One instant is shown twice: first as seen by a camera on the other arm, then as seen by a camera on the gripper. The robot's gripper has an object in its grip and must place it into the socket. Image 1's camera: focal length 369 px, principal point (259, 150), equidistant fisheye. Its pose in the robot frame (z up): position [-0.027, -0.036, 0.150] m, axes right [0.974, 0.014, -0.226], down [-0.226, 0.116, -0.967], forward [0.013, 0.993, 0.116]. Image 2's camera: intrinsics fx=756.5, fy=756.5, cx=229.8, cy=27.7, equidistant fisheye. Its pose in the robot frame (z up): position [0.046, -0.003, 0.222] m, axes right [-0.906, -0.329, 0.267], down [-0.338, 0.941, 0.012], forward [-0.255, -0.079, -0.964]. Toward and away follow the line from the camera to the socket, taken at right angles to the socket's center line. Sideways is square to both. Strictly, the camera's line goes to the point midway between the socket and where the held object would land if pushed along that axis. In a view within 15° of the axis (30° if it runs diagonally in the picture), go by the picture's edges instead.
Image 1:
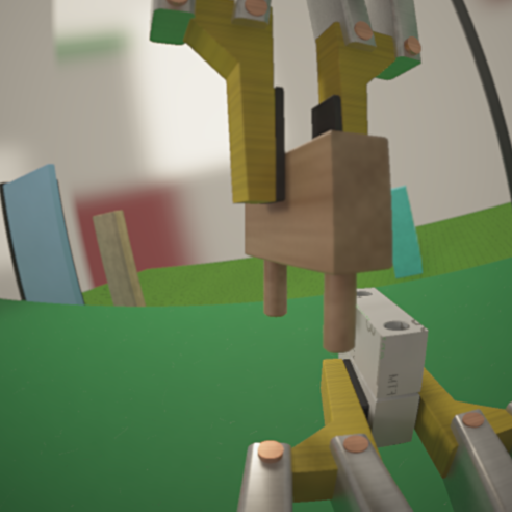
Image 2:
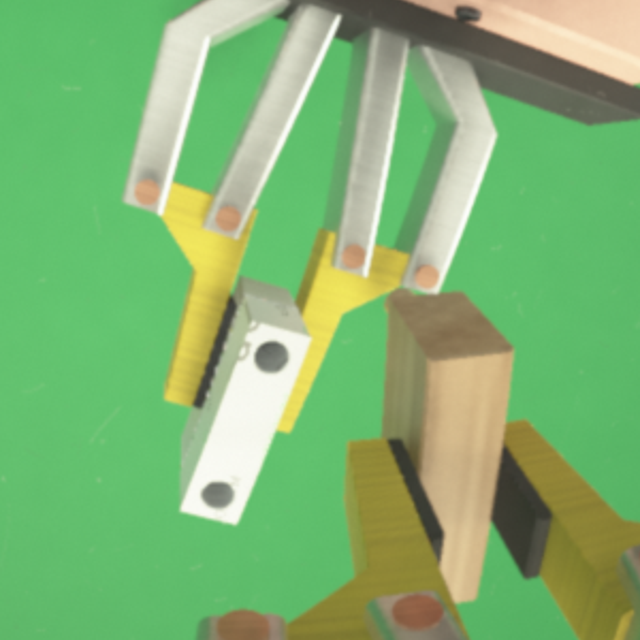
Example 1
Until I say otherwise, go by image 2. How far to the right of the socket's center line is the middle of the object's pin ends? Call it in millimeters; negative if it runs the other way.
26.0
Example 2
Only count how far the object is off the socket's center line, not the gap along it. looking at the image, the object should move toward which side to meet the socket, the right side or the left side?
the left side
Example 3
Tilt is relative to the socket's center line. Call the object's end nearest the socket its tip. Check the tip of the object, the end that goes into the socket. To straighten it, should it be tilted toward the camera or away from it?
Away from it
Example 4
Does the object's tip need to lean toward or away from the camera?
It needs to lean away from the camera.
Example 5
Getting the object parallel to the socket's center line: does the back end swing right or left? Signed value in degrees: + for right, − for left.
3
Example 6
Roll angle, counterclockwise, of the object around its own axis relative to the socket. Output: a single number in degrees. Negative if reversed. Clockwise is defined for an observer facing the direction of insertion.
20
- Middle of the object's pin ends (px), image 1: (302, 330)
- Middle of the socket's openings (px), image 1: (377, 307)
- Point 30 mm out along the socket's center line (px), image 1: (380, 185)
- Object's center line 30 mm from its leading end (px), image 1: (301, 177)
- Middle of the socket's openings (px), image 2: (244, 429)
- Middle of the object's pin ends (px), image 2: (395, 377)
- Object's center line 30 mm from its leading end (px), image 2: (447, 478)
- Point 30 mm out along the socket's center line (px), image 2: (261, 528)
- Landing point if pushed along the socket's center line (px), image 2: (393, 374)
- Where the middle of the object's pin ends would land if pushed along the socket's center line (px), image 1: (301, 336)
